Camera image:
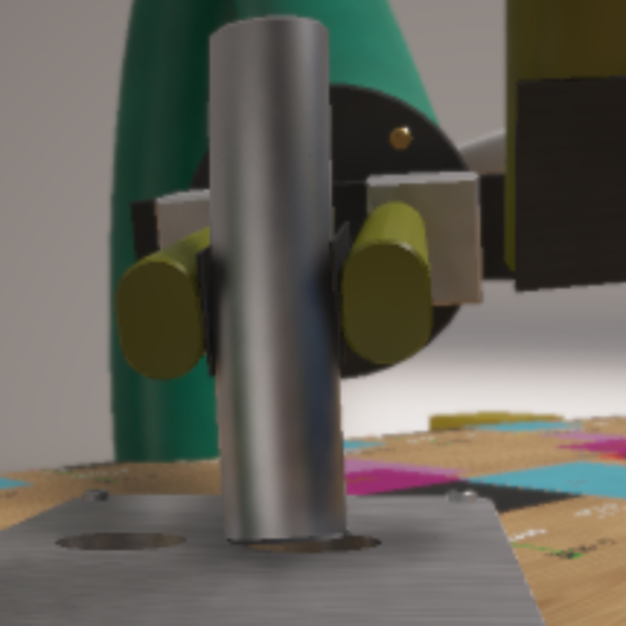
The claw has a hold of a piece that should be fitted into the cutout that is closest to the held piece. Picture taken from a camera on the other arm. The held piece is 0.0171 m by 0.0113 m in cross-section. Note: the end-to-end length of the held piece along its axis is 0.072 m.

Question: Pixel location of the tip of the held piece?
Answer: [287, 539]

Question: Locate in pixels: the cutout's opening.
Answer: [311, 542]

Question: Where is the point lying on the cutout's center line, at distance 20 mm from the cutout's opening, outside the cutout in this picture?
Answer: [309, 397]

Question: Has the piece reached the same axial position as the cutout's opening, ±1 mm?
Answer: Yes

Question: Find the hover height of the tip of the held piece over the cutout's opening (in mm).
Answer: 1

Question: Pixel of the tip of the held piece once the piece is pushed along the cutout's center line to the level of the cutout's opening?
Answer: [287, 544]

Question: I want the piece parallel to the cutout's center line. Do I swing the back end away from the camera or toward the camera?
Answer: Toward

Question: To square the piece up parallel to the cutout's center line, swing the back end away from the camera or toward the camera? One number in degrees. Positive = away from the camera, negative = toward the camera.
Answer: -5

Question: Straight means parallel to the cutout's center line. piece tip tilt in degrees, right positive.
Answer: 3

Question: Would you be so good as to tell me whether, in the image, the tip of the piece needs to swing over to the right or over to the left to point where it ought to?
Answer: It needs to swing 3° over to the left.

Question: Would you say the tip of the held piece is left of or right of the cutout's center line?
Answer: Left

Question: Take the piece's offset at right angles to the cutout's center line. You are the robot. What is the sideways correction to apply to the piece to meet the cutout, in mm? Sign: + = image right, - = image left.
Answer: +3 mm
